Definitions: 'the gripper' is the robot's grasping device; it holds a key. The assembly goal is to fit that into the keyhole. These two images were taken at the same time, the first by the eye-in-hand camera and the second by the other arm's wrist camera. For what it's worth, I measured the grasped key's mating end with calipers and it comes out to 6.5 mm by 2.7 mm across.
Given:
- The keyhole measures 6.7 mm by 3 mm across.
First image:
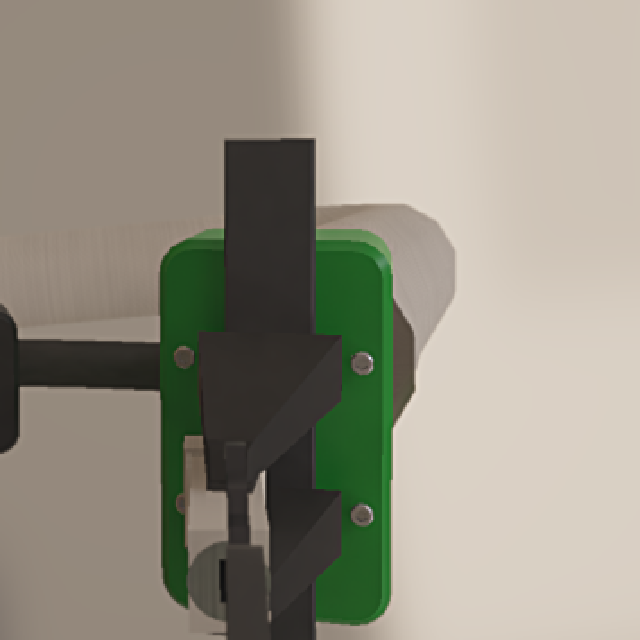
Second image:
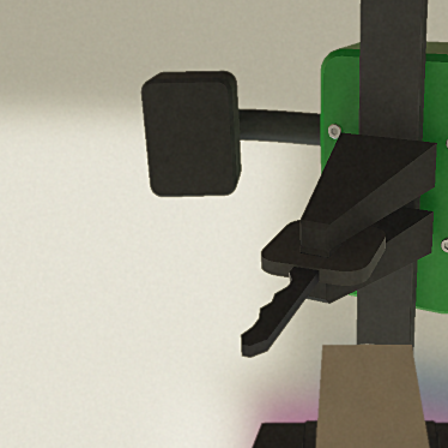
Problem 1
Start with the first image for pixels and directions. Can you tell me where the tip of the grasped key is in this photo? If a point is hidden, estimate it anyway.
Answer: [234, 447]
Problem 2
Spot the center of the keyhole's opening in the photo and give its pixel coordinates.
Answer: [229, 581]
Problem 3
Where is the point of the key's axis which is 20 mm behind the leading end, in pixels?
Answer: [239, 543]
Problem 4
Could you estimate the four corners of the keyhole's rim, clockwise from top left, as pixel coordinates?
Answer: [218, 559], [238, 559], [239, 603], [219, 603]
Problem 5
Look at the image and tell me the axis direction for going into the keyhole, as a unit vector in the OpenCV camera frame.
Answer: [0.03, -0.06, 1.00]
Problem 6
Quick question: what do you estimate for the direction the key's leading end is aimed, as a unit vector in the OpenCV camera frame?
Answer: [0.03, -0.35, 0.94]
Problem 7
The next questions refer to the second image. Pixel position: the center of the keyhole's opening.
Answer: [366, 374]
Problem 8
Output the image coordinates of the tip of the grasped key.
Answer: [245, 351]
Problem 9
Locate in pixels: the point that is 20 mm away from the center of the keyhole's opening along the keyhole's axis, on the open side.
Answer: [363, 315]
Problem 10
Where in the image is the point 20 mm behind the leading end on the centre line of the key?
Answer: [285, 300]
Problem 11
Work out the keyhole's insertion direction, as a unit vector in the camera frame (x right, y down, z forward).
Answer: [0.00, 0.29, -0.96]
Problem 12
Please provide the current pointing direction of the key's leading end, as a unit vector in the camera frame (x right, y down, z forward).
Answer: [-0.29, 0.28, -0.91]
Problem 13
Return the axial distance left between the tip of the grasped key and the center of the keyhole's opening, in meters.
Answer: 0.0083 m
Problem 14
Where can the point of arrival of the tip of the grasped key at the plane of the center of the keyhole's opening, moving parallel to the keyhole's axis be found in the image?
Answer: [238, 378]
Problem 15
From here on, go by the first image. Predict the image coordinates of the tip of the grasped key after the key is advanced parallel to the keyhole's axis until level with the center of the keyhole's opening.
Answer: [233, 430]
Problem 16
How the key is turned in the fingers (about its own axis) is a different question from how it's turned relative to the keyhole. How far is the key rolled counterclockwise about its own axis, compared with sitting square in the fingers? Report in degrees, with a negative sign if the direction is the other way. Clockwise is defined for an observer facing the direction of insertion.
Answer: 0
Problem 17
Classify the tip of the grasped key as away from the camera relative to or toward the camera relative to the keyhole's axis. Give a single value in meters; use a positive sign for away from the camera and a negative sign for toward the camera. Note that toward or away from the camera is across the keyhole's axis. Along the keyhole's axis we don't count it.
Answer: -0.0228
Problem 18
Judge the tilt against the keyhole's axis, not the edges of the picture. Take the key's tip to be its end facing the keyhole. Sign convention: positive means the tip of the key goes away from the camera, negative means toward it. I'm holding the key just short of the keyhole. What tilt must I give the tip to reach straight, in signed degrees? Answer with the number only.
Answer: 17
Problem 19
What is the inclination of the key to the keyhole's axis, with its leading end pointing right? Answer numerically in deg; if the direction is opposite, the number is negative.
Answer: +1
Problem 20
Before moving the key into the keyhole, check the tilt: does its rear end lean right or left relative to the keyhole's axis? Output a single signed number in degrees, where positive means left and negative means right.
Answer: +1
